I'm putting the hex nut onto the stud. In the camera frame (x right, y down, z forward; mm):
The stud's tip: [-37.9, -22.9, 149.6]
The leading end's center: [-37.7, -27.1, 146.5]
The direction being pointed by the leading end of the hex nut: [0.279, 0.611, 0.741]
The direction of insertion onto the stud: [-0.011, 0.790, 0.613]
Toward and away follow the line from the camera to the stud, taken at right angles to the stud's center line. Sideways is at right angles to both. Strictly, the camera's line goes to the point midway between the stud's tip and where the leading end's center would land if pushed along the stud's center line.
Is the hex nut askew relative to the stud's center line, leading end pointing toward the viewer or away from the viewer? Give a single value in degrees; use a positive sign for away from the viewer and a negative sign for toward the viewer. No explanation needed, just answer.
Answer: 8

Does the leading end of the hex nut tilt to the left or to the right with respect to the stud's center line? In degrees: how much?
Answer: 20 degrees right

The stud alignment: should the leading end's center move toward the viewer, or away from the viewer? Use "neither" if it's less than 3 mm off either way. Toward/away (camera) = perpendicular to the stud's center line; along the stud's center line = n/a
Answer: neither

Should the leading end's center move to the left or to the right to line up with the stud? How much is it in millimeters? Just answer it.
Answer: 0 mm
